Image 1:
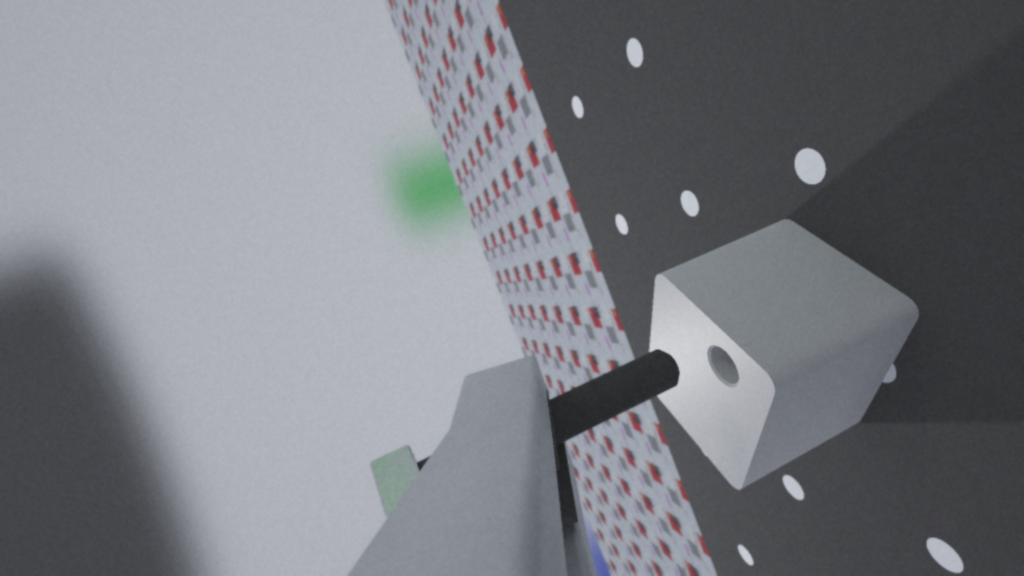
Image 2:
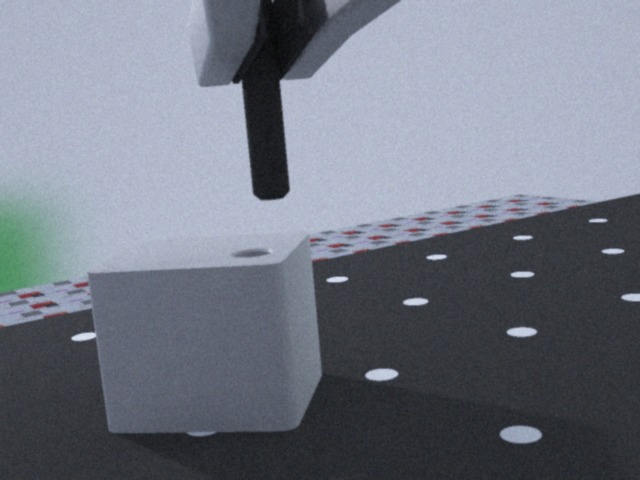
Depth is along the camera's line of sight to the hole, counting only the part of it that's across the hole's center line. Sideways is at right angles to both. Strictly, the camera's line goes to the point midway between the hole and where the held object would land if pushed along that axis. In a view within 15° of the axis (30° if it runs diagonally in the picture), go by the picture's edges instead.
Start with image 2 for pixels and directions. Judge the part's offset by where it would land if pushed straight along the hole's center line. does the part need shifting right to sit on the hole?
no

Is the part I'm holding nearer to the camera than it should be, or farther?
It's farther than it should be.
